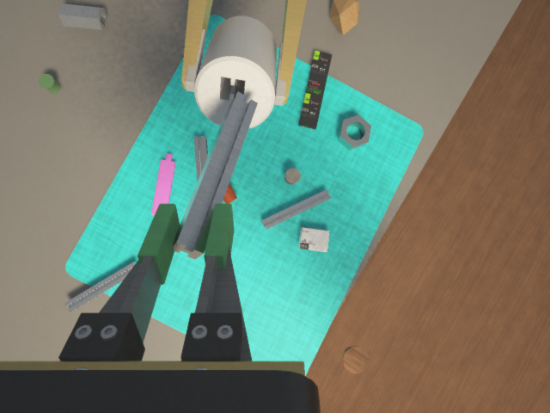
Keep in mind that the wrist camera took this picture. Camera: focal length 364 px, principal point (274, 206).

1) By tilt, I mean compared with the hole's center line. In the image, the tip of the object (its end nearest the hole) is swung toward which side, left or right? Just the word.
right

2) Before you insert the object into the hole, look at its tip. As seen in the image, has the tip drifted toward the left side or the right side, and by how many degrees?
The right side, 9 degrees

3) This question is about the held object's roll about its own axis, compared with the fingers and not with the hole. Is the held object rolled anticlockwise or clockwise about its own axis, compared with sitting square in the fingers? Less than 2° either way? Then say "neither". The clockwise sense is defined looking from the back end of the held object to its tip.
Clockwise

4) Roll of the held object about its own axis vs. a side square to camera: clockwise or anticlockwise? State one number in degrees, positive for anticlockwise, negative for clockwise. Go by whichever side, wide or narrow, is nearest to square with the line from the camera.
-10

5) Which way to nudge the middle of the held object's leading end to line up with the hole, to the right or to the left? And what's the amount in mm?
Left, 8.1 mm

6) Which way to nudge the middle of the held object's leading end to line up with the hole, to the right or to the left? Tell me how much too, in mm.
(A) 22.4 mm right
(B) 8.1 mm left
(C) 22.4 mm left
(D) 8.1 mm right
B

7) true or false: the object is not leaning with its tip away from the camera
true

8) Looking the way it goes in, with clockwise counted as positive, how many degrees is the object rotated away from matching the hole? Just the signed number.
+22

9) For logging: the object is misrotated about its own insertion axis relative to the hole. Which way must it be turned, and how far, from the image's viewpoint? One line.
counterclockwise 22 degrees

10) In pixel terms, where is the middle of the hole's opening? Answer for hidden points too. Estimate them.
(232, 90)

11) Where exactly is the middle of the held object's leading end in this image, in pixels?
(243, 103)

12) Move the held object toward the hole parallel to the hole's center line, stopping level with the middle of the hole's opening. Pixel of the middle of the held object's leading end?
(245, 91)

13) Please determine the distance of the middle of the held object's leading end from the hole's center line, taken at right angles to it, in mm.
8.2 mm
